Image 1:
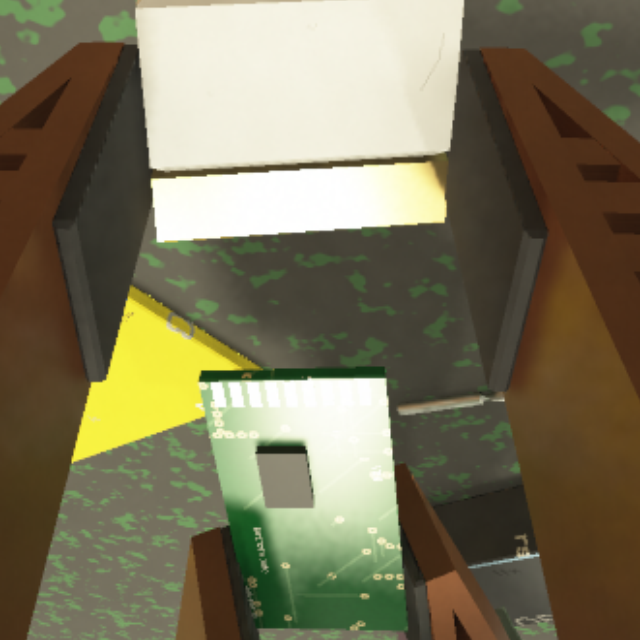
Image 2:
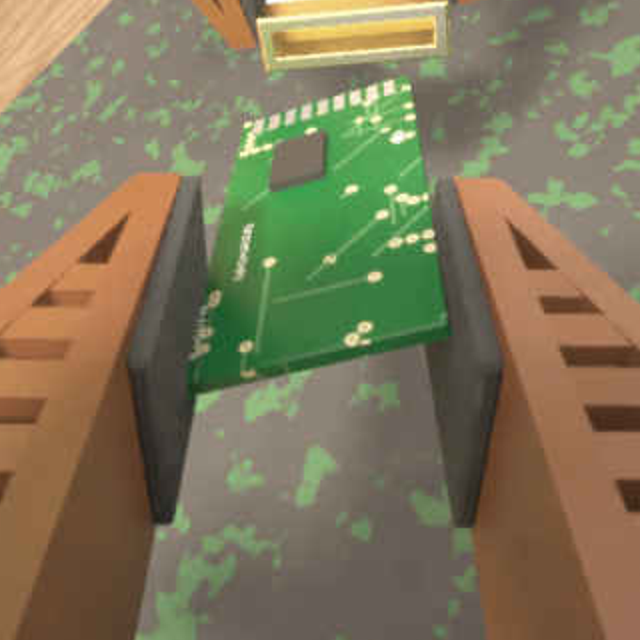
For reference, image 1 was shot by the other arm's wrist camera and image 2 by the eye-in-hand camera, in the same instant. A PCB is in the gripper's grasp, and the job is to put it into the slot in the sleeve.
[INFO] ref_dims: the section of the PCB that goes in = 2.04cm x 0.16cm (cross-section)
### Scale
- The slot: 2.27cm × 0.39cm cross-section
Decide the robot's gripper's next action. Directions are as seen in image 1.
Swing the PCB's back end 6 degrees left, pivoting on its tip. Twist it 11 degrees clockwise, as seen from its back end. Move the PCB 0.0010 m right. Then push it straight in.
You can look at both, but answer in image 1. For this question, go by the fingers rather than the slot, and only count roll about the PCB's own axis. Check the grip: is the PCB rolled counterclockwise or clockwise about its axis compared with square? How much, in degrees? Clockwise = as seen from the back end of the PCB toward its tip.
Counterclockwise, 20 degrees
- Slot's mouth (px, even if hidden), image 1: (298, 209)
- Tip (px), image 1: (290, 372)
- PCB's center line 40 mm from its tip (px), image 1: (326, 607)
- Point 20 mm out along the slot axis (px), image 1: (299, 364)
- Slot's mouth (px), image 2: (352, 39)
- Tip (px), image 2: (326, 104)
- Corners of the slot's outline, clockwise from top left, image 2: (272, 33), (432, 18), (434, 45), (277, 58)
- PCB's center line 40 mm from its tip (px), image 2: (313, 331)
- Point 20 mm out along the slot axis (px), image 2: (336, 103)
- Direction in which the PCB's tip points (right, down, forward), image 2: [0.03, -0.53, 0.85]
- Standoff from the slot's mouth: 0.0207 m
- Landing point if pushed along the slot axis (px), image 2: (345, 37)
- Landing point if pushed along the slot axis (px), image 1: (288, 212)
